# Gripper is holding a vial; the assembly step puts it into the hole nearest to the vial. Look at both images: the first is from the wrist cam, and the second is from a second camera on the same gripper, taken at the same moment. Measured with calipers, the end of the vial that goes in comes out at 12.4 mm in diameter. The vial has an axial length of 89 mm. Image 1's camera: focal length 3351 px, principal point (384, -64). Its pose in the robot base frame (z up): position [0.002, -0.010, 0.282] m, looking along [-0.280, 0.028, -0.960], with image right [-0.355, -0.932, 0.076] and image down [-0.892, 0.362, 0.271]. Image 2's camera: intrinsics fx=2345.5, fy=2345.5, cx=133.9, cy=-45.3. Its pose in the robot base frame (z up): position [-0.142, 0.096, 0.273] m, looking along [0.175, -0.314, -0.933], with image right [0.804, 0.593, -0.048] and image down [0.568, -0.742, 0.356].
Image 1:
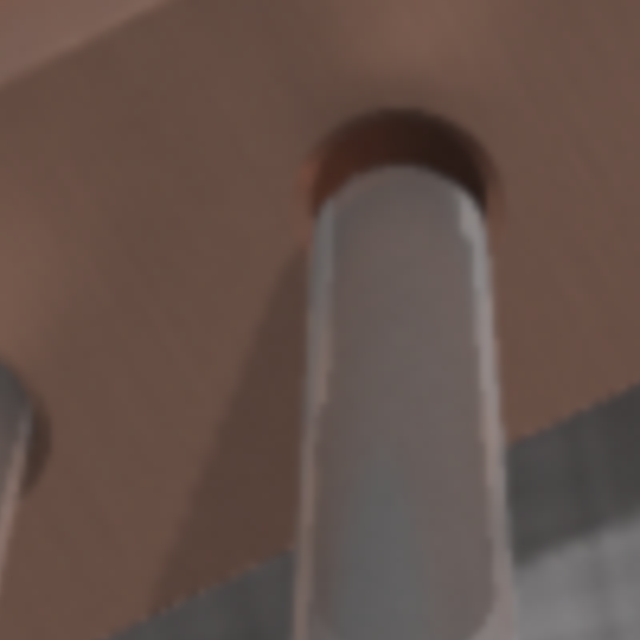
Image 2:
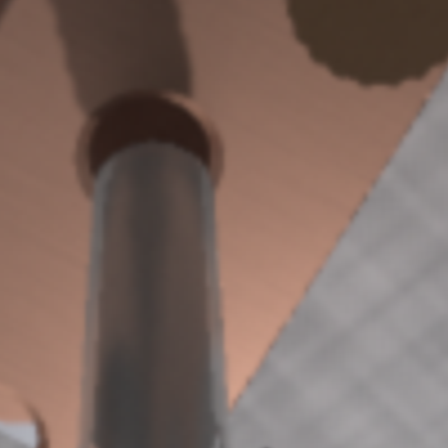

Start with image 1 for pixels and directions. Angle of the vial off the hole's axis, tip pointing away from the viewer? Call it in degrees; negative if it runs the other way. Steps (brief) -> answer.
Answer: If it were straight, the vial would be seen about 23° from end-on
It's seen about 23° from end-on
Its rear end leans 23 - 23 = 0°
Final answer: 0
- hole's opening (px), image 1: (398, 208)
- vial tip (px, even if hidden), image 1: (399, 242)
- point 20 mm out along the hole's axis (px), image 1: (400, 322)
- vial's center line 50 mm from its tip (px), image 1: (404, 590)
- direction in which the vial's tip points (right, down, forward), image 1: [0.00, -0.31, 0.95]
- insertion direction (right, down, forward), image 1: [0.00, -0.31, 0.95]
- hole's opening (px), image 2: (149, 159)
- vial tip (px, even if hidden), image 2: (153, 195)
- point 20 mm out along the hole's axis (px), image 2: (149, 235)
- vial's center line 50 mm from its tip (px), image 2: (154, 430)
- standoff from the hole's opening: 8.2 mm
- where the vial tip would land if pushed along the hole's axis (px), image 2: (153, 165)
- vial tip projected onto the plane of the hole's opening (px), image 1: (398, 198)
